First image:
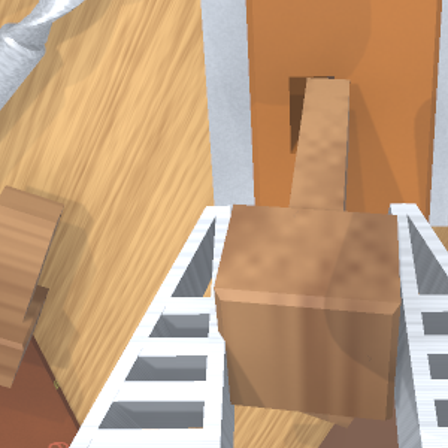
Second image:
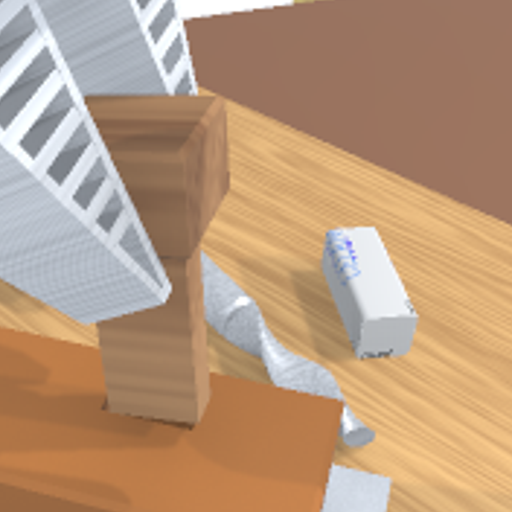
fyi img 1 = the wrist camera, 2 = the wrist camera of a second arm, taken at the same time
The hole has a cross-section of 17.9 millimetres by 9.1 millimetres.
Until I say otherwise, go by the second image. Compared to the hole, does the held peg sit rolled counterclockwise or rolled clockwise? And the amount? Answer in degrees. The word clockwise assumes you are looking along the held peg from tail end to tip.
0°
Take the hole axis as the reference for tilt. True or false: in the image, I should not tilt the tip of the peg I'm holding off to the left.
False
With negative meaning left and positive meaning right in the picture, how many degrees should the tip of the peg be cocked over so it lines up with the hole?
-6°
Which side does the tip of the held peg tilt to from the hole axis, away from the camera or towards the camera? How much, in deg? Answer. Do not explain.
Towards, 9°
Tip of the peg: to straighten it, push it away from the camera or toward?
Away
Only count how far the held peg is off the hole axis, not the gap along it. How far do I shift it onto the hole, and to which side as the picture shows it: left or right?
1.3 mm to the left
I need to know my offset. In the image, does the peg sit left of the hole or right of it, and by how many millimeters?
Right of it, 1.3 mm
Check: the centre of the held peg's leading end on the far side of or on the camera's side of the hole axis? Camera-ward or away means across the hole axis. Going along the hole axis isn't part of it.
Camera's side
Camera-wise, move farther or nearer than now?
Farther
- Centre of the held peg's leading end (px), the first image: (328, 114)
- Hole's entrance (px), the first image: (312, 115)
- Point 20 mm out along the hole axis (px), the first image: (316, 171)
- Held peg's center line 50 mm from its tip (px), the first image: (308, 335)
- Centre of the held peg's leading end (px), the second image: (160, 404)
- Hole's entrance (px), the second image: (153, 403)
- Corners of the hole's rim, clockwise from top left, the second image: (116, 376), (205, 396), (192, 430), (100, 409)
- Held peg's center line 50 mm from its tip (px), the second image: (131, 147)
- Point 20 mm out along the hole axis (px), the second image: (153, 324)
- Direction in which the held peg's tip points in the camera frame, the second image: [0.11, 0.80, 0.58]
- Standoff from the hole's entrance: 3.5 mm
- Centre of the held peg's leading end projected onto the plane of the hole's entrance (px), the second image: (160, 417)
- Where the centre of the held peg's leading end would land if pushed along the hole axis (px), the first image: (327, 105)
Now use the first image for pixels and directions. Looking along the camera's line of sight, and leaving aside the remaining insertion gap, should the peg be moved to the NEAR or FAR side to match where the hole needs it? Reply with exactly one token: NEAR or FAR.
FAR
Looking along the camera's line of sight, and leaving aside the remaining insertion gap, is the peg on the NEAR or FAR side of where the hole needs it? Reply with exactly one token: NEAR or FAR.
NEAR
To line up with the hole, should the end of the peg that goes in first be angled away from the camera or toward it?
away
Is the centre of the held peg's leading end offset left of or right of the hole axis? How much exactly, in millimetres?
Right, 3.3 mm
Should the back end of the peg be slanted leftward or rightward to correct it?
It should be slanted rightward.
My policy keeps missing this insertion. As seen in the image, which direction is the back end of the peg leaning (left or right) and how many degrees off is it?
Left, 7 degrees
